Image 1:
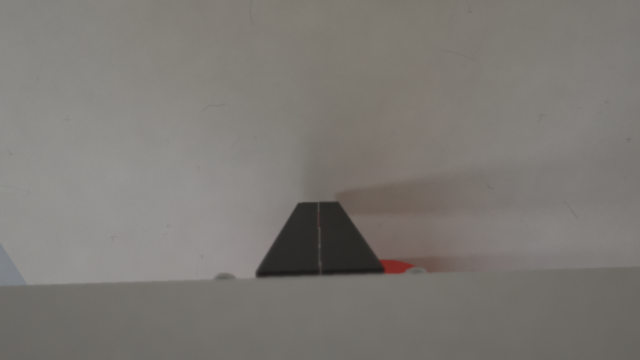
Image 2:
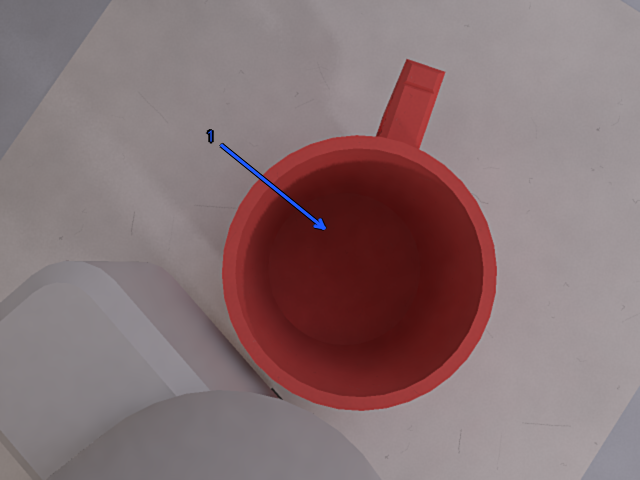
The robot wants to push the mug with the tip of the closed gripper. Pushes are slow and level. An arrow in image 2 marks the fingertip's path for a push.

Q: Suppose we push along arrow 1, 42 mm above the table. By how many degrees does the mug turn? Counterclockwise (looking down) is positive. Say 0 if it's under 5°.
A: 0
